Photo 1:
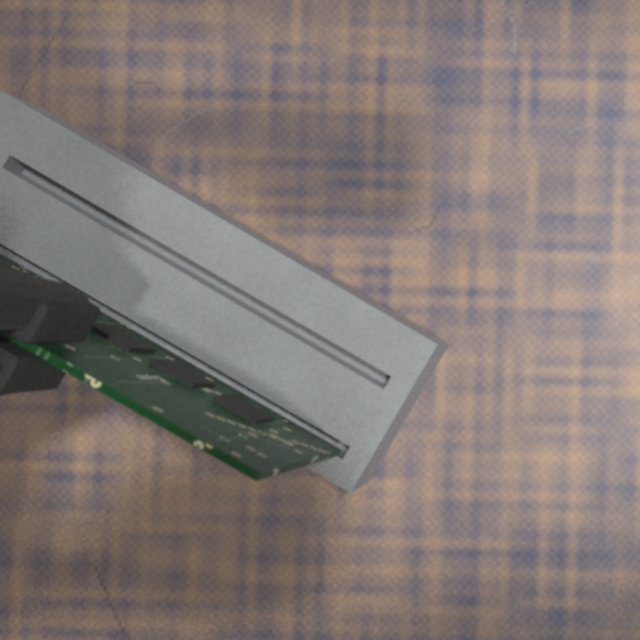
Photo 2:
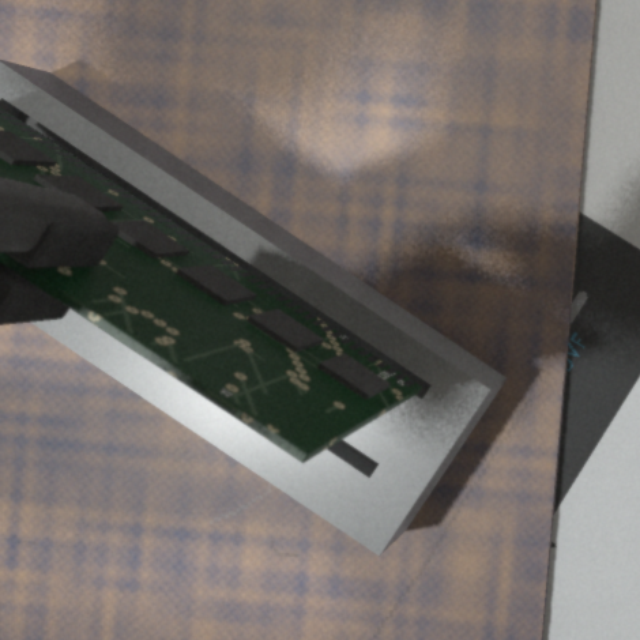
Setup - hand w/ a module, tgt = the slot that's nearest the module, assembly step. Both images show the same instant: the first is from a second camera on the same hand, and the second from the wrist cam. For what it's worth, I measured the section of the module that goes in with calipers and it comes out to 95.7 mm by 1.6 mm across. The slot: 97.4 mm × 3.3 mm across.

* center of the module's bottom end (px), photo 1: [148, 342]
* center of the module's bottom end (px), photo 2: [205, 247]

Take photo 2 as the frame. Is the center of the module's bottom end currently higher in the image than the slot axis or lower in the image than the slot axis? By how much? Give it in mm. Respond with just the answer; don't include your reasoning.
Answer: higher, 0.2 mm
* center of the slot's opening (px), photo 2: [211, 248]
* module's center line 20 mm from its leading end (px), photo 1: [93, 337]
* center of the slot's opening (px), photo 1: [155, 342]
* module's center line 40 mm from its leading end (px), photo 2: [42, 262]
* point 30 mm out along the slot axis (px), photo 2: [107, 249]

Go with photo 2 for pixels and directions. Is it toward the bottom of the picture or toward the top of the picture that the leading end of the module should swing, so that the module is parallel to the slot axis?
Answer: down

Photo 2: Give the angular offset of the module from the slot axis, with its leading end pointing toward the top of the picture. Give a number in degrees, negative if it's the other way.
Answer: 3
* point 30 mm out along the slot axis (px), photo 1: [63, 341]
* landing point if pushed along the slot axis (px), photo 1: [154, 342]

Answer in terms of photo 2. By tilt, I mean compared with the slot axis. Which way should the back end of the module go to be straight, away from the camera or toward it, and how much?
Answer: Toward the camera, 2 degrees.

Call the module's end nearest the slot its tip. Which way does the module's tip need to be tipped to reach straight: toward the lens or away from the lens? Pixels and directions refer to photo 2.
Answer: Away from the lens, by 2°.

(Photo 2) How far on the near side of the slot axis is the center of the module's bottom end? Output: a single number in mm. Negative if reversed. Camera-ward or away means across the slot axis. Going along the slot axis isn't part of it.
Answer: 0.1
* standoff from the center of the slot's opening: 2.4 mm
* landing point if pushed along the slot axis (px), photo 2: [212, 247]

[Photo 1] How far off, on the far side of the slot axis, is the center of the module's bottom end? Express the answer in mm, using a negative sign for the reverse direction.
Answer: 0.1
